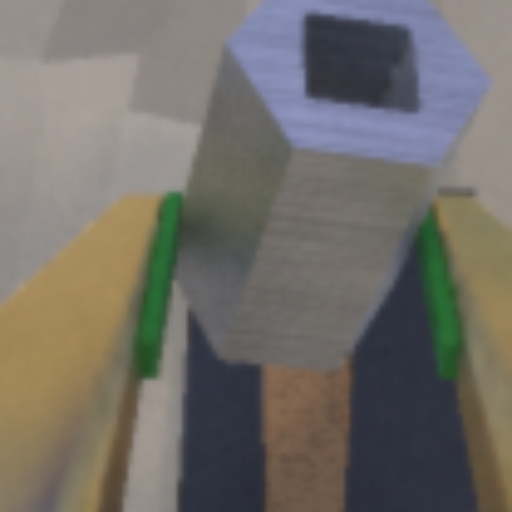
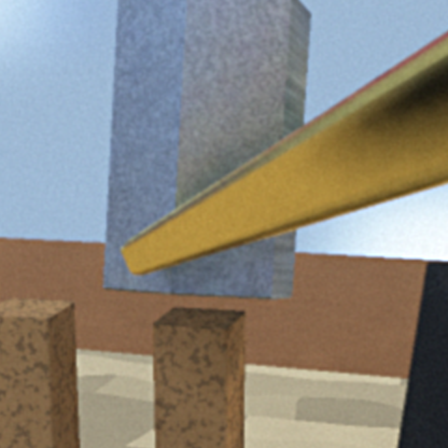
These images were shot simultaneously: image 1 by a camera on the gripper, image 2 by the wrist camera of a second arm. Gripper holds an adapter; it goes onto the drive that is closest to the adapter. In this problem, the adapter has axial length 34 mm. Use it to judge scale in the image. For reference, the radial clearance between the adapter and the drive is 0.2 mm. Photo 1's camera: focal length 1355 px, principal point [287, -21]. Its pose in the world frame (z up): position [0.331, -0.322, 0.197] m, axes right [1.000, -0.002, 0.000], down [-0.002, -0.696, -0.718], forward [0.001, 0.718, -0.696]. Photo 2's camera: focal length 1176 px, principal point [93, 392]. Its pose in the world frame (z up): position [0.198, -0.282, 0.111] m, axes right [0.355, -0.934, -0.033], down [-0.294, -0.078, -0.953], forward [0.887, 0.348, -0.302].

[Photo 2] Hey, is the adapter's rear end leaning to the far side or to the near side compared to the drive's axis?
far side
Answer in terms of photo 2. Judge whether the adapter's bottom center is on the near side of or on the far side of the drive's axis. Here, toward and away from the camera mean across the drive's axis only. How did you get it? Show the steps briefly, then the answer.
Photo 2: bottom at [198, 294], drive at [199, 317]
Photo 1: bottom at [278, 278], drive at [307, 291]
Let g be the gap along the axis, d the offset away from photo 2's camera, and s the offset to the right in photo 2
s ≈ -0.1 mm
In photo 2 it looks 2.8 mm out along the axis: 0.97 g + 0.24 d = 2.8
In photo 1 it looks -3.0 mm across the axis (right is positive): 0.95 d + 0.3 s = -3.0
Solving: g = 3.7 mm, d = -3.1 mm
Answer: near side
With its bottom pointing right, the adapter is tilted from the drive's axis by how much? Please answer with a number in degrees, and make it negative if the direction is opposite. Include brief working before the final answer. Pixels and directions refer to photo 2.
Bottom at [198, 294]
30 mm back along its center line: [214, 37]
If it were straight, that would be at [197, 32]
The difference has a component of 17.3 px right
At about 8.78 px/mm, that's 17.3 / 8.78 = 2.0 mm
Its rear end leans asin(2.0 / 30) = 4° that way, so its bottom points left
Answer: -4
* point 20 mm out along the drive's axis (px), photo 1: [310, 172]
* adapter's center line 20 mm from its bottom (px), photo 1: [323, 158]
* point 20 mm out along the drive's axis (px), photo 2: [198, 153]
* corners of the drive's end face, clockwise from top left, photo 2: [150, 324], [174, 306], [246, 310], [227, 329]
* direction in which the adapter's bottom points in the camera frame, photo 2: [-0.05, 0.99, 0.11]
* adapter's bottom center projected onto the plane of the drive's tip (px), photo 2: [198, 324]
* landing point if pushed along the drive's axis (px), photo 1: [278, 298]
